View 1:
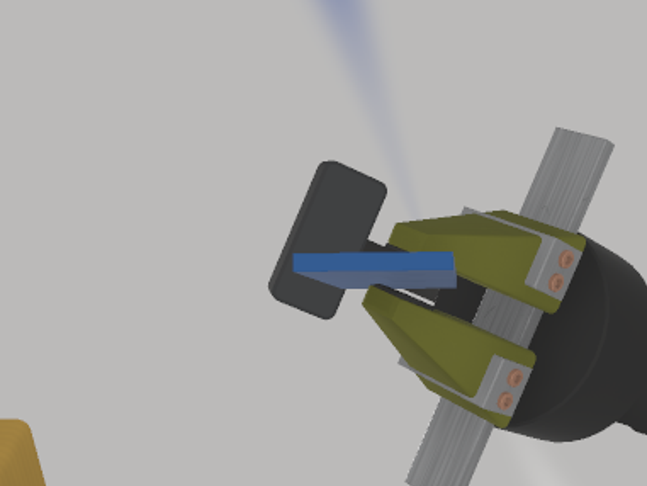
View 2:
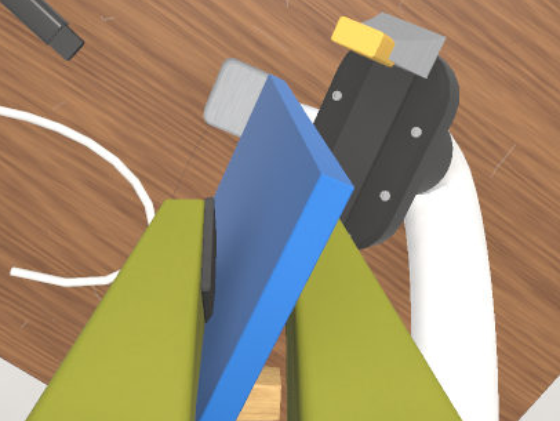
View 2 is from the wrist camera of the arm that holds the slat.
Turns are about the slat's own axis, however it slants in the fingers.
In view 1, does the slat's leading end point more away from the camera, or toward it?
toward
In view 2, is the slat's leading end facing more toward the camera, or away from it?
away
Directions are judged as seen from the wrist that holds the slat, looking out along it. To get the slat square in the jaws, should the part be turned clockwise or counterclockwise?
counterclockwise
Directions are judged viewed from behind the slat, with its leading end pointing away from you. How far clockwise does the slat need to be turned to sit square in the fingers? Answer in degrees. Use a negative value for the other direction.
-23.6
